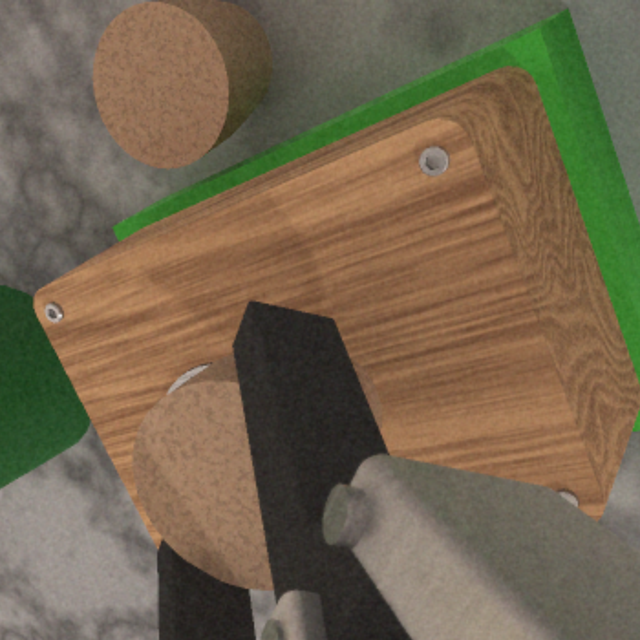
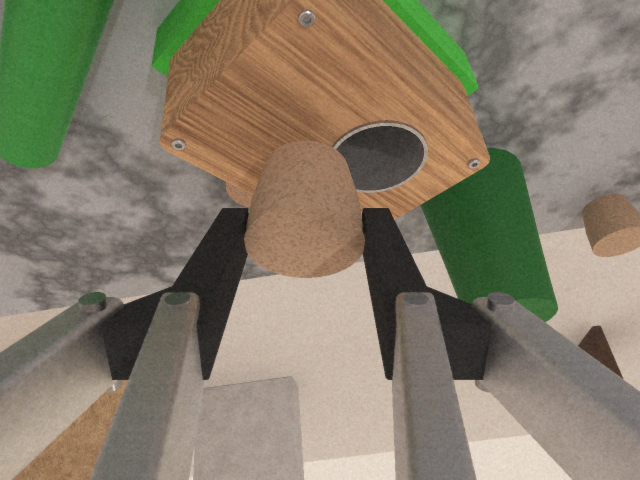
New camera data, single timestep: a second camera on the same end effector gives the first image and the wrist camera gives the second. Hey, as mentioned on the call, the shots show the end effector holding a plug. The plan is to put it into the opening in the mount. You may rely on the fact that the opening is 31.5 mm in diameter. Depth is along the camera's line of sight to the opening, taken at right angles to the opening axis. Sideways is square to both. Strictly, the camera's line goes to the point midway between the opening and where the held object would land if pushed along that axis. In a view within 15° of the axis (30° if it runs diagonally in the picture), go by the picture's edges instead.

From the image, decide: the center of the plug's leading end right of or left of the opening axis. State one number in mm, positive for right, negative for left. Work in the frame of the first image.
+4.1
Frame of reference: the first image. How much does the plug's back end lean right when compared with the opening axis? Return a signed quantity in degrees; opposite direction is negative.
+1
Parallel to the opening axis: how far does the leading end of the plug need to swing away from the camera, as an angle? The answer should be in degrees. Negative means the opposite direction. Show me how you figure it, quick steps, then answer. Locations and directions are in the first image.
If it were straight, the plug would be seen about 37° from end-on
It's seen about 32° from end-on
Its back end leans 37 - 32 = 5° towards the camera, so its leading end points away from the camera
Final answer: -5
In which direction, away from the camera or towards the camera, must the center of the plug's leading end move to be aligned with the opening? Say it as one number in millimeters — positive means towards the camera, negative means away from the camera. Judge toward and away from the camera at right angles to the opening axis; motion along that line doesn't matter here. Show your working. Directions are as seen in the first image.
The first image: leading end at (303, 409), opening at (236, 445)
The second image: leading end at (306, 172), opening at (377, 160)
Let g be the gap along the axis, d the offset away from the first image's camera, and s the offset to the right in the first image
s ≈ 4.1 mm
In the first image it looks -11.4 mm out along the axis: 0.66 g + 0.75 d - 0.01 s = -11.4
In the second image it looks -21.4 mm across the axis (right is positive): 0.86 d + 0.51 s = -21.4
Solving: g = 13.8 mm, d = -27.3 mm
Final answer: -27.3
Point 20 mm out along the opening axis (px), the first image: (184, 499)
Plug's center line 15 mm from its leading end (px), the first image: (268, 450)
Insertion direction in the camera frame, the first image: [0.54, -0.47, 0.69]
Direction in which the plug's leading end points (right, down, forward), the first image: [0.48, -0.43, 0.76]
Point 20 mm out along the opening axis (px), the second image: (387, 207)
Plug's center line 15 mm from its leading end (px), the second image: (305, 210)
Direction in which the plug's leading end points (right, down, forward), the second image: [0.00, -0.80, 0.60]
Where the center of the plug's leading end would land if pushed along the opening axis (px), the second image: (303, 139)
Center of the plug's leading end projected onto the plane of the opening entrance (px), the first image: (336, 372)
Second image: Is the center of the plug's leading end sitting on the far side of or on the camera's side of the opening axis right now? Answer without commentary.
Camera's side
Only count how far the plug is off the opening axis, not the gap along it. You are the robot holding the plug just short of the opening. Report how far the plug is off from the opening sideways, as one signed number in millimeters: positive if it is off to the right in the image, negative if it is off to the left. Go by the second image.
-22.9 mm
